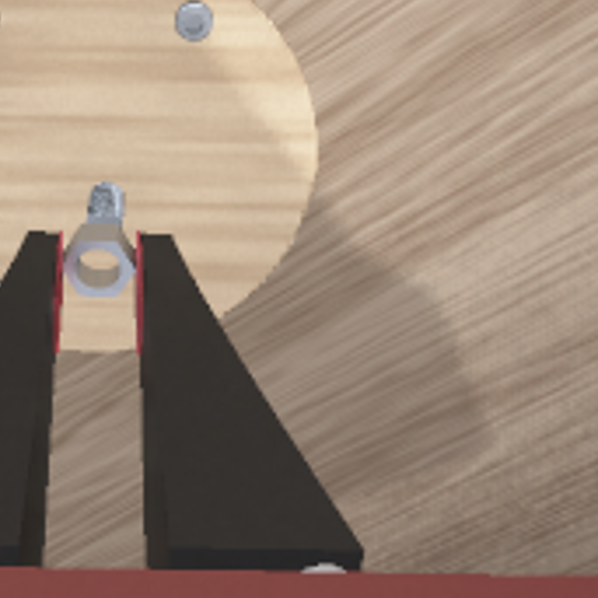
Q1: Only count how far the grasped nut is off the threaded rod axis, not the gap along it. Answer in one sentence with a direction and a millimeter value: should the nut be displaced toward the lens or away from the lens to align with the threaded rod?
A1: It should be displaced 2.5 mm away from the lens.
